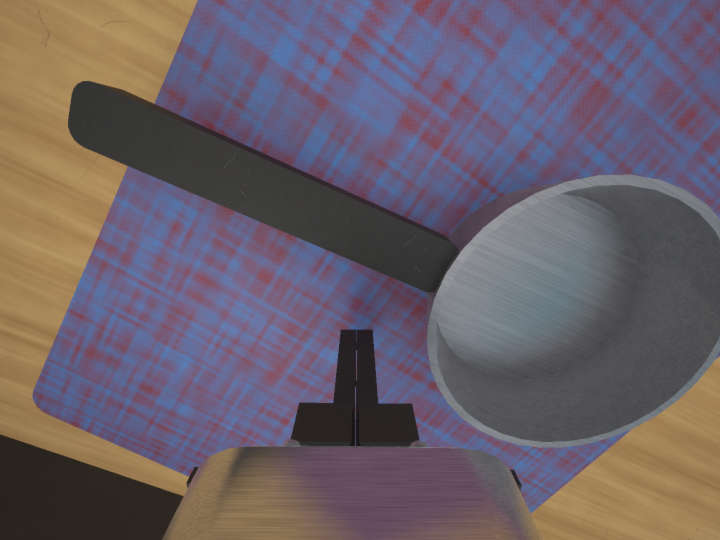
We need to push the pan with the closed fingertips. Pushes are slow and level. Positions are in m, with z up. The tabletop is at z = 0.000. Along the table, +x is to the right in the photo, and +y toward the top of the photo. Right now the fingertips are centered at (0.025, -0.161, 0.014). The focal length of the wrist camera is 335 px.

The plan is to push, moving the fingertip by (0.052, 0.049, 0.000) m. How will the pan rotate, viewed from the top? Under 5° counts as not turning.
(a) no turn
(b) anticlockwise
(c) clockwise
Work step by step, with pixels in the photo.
The push goes from (356, 346) to (469, 253).
In the photo, it goes mostly right.
The center of mass is at (522, 294).
The push's line passes above the center of mass.
Pushing right, above the center of mass, turns it clockwise.
Answer: c
